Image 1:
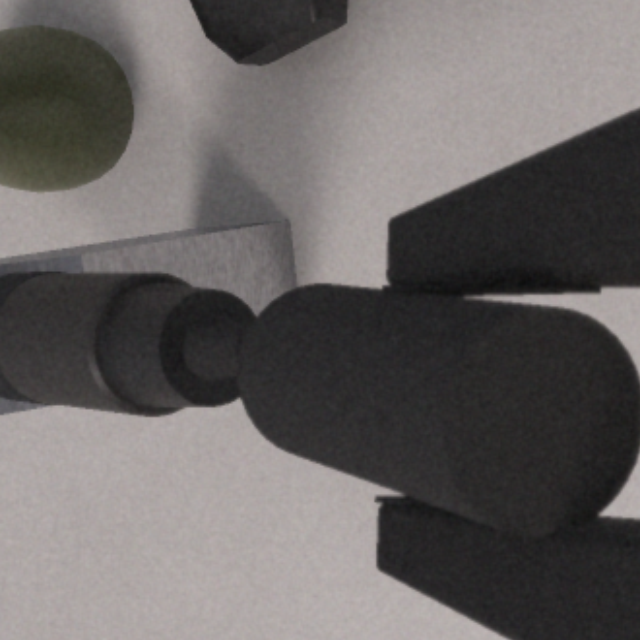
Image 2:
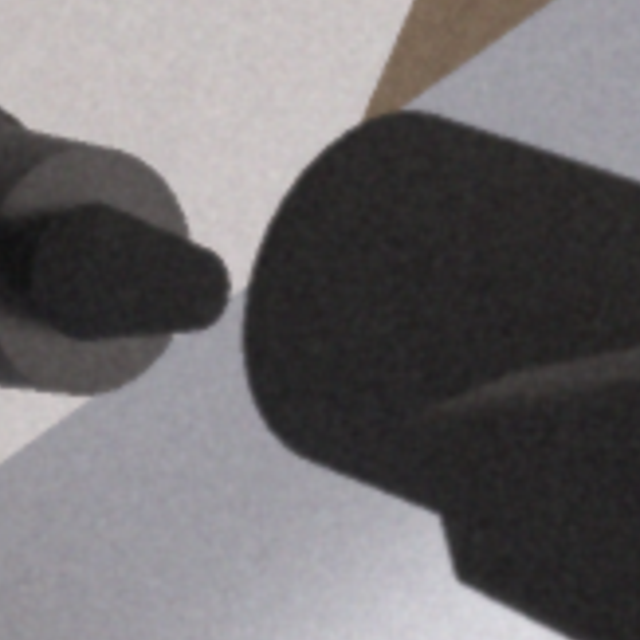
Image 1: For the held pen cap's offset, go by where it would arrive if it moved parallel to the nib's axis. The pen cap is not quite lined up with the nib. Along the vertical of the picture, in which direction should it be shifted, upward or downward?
Upward

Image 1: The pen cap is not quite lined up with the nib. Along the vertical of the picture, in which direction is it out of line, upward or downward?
Downward

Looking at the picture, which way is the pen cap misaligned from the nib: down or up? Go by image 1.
Down

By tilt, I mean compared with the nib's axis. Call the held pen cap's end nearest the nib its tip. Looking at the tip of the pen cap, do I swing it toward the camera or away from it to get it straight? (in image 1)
Toward

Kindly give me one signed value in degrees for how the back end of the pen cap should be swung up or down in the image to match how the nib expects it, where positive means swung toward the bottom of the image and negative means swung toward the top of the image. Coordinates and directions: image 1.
-3°

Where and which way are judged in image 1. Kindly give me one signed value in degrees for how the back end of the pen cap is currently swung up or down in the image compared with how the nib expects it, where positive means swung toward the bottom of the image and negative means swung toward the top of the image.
+3°

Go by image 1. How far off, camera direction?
0.9 mm too far from the camera.

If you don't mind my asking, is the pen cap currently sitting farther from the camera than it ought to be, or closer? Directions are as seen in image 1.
farther

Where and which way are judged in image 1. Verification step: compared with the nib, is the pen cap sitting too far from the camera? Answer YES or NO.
YES
